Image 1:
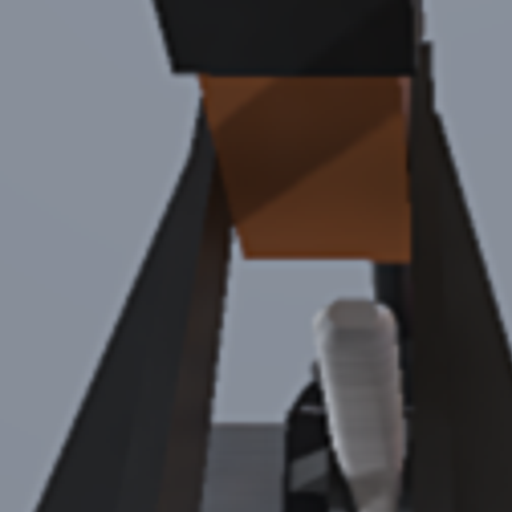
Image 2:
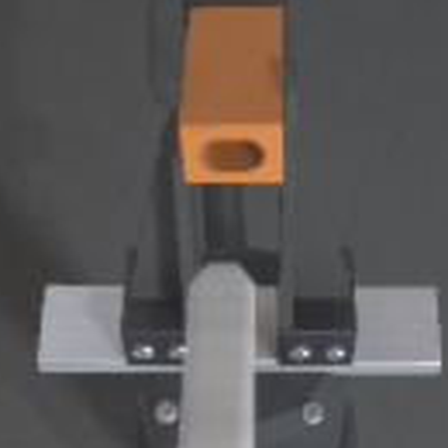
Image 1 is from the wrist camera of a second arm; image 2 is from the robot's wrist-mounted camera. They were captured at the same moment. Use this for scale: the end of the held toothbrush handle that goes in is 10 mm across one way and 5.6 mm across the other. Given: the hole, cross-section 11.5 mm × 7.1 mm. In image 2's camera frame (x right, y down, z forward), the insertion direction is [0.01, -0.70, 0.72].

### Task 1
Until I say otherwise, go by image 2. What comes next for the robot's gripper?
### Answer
It's lined up and straight, so push it straight in.
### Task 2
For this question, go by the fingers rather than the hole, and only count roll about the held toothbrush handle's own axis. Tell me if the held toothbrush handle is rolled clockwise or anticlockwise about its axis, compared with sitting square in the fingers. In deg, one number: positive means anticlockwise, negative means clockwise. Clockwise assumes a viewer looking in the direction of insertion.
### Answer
0
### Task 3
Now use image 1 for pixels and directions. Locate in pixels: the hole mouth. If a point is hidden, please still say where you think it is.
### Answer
(331, 201)
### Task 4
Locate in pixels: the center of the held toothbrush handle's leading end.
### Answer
(352, 312)
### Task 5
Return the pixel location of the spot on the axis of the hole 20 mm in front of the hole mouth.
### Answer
(344, 286)
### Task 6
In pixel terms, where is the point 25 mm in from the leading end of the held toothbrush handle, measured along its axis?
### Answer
(363, 394)
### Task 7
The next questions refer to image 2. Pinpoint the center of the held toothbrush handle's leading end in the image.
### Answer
(223, 271)
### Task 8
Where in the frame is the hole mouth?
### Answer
(231, 155)
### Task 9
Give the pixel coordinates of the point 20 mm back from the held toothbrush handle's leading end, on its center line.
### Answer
(218, 371)
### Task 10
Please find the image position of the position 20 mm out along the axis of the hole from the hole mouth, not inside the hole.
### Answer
(227, 236)
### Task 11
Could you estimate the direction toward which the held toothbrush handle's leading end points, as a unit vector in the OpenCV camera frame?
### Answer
[0.00, -0.69, 0.72]
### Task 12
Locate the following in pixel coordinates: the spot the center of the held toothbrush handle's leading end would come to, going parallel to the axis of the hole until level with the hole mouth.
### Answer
(229, 153)
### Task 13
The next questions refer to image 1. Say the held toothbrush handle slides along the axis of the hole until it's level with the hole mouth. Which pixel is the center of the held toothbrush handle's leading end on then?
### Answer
(336, 197)
